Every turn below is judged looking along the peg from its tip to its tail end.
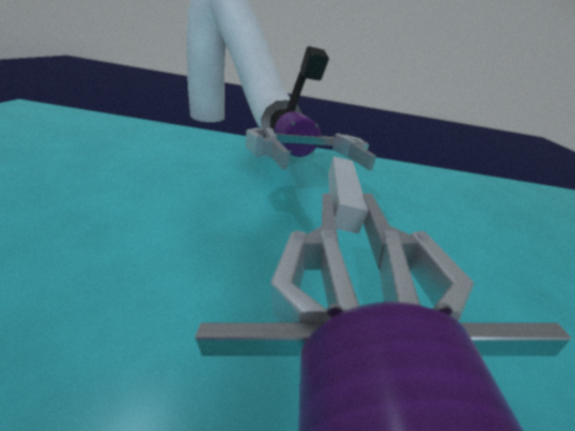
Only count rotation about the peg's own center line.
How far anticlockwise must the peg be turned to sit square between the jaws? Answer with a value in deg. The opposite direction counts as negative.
-13

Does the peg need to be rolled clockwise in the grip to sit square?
yes
